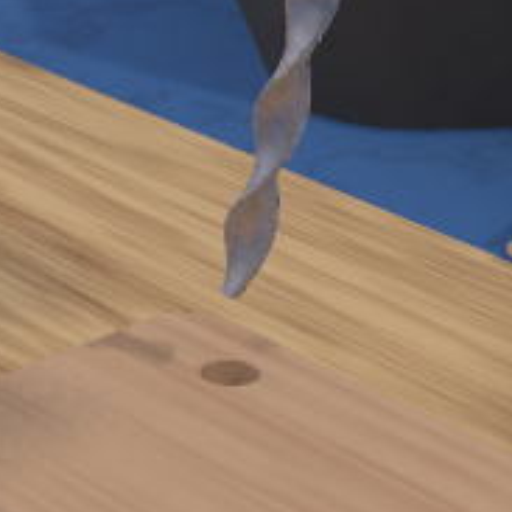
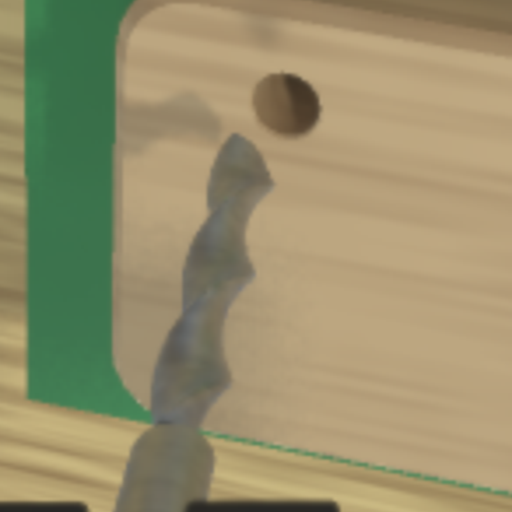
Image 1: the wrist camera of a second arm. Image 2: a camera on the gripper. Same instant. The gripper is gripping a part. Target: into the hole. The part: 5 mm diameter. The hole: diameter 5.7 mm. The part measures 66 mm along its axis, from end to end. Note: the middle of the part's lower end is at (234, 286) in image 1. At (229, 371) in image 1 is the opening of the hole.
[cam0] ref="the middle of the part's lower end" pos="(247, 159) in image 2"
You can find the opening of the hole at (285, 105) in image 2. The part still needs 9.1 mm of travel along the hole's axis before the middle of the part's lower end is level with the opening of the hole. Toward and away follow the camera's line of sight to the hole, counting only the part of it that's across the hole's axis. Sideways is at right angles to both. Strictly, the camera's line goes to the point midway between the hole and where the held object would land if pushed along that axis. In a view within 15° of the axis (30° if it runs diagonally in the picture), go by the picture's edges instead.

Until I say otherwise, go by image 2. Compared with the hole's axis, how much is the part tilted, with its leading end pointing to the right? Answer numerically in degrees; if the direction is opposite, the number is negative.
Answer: -9.1
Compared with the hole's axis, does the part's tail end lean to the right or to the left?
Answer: Right
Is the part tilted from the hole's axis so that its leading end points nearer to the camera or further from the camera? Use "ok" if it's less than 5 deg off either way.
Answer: Further
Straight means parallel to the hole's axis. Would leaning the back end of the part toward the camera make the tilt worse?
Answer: Yes
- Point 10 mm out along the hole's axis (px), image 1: (233, 278)
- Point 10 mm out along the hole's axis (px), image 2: (244, 168)
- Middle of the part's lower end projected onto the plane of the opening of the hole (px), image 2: (284, 102)
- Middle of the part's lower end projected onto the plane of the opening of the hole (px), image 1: (231, 370)
